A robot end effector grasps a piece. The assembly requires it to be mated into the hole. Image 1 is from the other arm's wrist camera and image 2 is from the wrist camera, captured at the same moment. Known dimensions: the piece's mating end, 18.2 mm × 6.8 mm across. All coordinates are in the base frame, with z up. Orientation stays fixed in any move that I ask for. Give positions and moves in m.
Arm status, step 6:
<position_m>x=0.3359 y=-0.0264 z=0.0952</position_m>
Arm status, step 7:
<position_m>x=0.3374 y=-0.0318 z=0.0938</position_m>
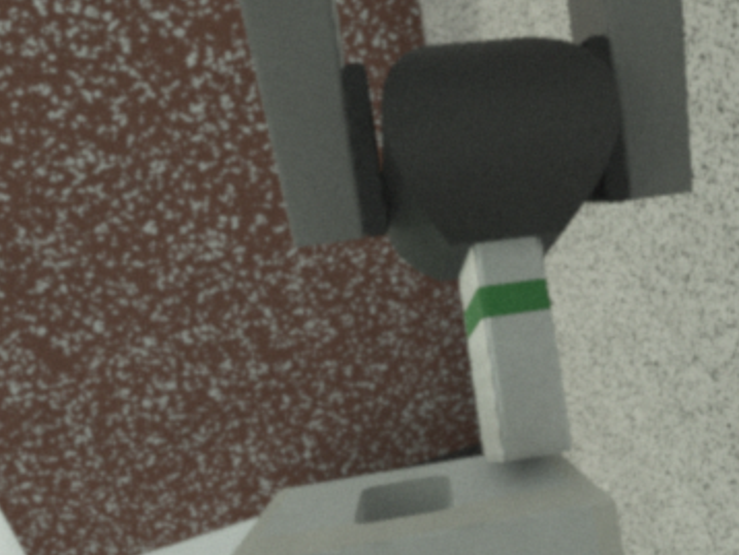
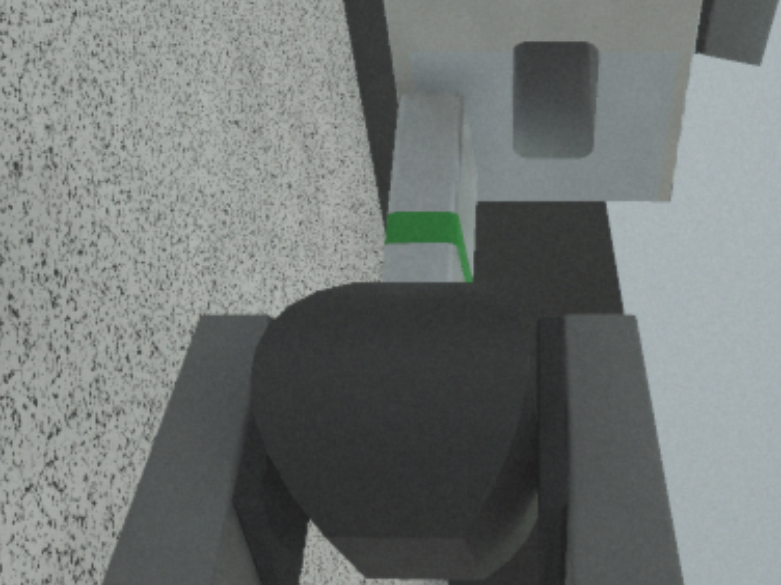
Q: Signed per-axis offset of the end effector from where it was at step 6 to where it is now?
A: x=0.0015 y=-0.0054 z=-0.0014
